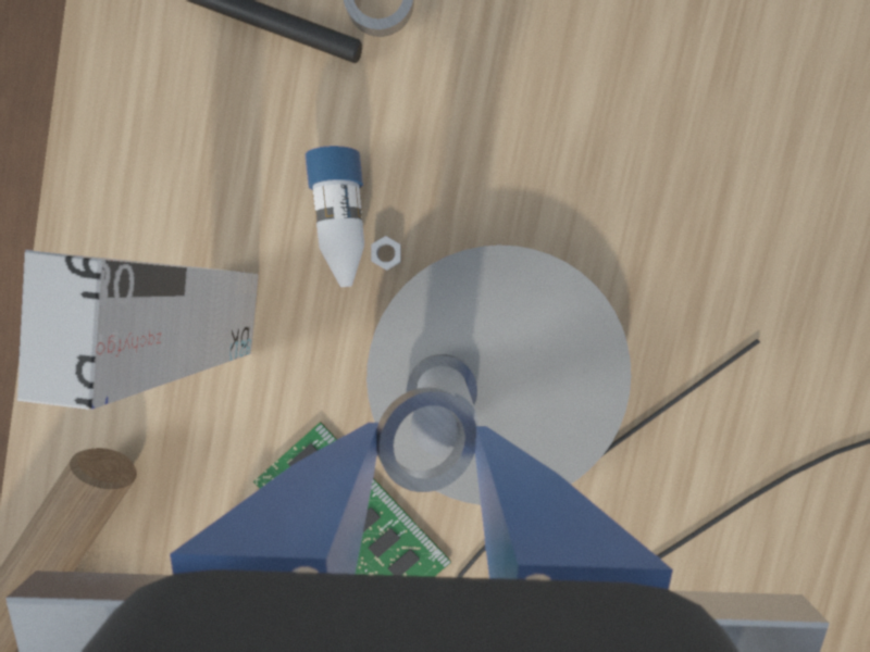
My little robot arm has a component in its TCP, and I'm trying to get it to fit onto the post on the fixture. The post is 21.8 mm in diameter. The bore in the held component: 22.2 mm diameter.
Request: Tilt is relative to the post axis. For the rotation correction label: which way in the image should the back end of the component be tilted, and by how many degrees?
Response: Left, 18.6°

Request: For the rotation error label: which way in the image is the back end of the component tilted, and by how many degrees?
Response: Right, 18.6°

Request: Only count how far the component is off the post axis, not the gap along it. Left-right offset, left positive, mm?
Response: 6.6 mm

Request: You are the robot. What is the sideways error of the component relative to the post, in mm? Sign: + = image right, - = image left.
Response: -6.6 mm

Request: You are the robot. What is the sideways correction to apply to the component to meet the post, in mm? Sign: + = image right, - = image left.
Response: +6.6 mm

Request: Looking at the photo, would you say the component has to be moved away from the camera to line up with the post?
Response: No

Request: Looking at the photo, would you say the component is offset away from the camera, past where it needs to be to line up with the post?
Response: Yes

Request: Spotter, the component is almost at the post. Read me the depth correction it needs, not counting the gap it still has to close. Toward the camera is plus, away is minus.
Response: +1.7 mm
